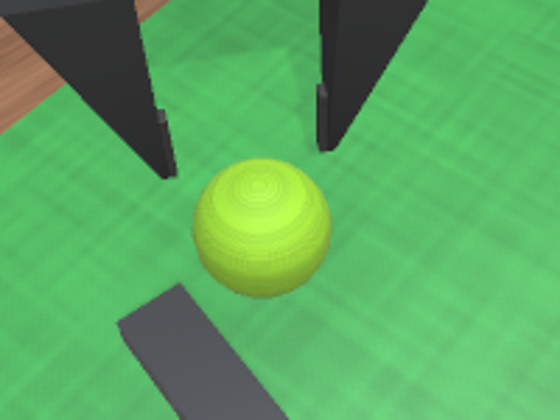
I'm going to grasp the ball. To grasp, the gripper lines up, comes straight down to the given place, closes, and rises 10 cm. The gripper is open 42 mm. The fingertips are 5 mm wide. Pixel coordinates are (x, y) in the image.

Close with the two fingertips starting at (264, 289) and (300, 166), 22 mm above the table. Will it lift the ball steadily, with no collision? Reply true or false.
true
